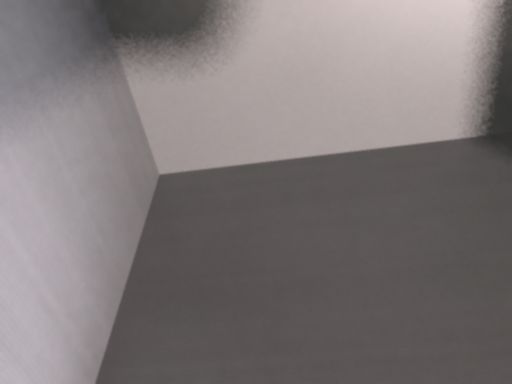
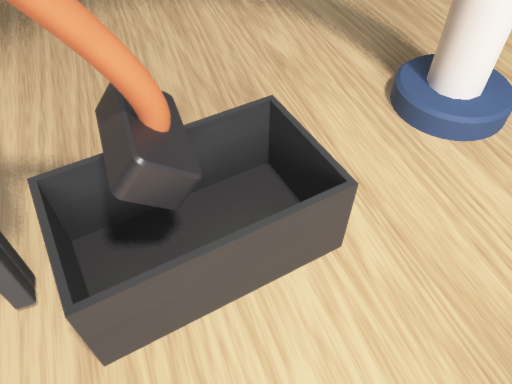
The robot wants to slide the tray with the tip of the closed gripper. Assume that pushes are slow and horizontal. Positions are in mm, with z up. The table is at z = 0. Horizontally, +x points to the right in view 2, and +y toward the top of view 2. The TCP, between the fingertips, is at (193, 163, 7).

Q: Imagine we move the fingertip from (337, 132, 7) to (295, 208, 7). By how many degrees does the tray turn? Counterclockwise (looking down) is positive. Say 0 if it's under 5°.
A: 21
